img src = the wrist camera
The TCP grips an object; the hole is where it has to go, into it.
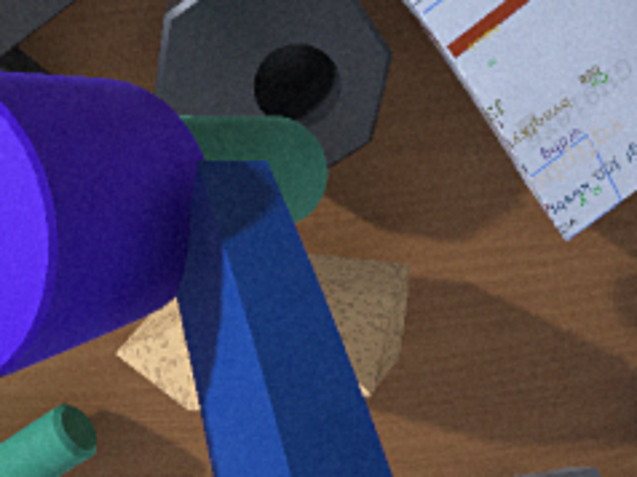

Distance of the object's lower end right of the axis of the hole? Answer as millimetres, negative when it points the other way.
-7

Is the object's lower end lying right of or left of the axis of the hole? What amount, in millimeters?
left, 7 mm

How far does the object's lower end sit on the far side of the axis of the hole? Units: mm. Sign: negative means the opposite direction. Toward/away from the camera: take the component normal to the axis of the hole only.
0

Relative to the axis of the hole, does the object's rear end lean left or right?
left

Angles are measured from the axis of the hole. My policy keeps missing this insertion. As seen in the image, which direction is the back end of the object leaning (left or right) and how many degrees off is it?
Left, 17 degrees

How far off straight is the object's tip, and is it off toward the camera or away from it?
26°, away from the camera

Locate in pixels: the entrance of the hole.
[297, 86]

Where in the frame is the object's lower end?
[278, 171]

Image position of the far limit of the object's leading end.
[281, 215]

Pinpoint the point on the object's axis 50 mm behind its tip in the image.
[145, 194]

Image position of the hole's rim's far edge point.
[306, 127]

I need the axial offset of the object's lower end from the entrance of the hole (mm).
40 mm

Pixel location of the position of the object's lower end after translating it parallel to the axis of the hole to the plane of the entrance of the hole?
[265, 94]

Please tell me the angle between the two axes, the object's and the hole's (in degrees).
31°
